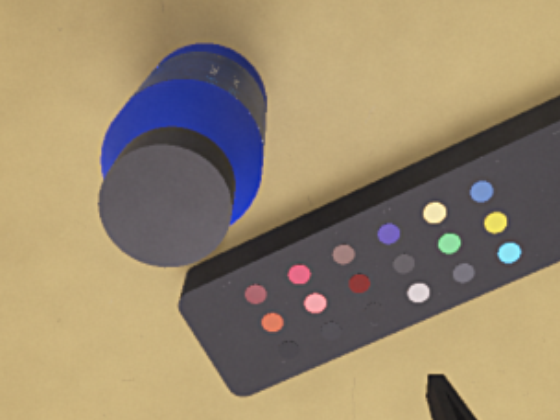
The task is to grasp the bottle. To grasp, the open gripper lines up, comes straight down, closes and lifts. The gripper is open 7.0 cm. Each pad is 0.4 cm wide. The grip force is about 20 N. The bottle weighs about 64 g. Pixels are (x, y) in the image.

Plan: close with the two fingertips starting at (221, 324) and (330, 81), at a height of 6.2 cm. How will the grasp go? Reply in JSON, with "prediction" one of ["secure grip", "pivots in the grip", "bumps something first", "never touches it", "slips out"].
{"prediction": "never touches it"}
